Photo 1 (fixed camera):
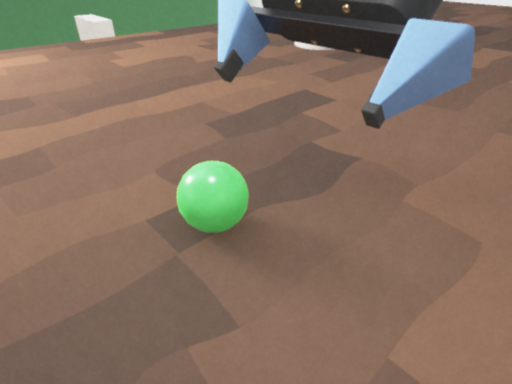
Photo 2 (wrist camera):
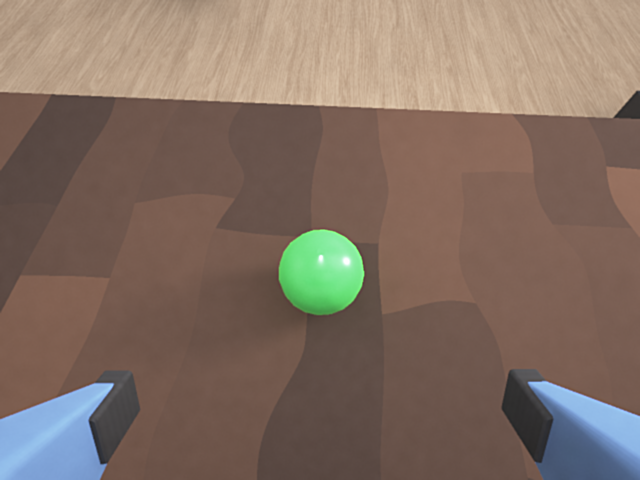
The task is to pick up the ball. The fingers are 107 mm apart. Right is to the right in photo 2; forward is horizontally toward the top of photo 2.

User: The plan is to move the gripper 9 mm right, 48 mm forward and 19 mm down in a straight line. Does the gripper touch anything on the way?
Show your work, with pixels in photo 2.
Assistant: Path of the gripper's tip: (320, 390) to (342, 269)
Height above the table: 67 mm to 49 mm
Nothing is in the way.
Answer: No.
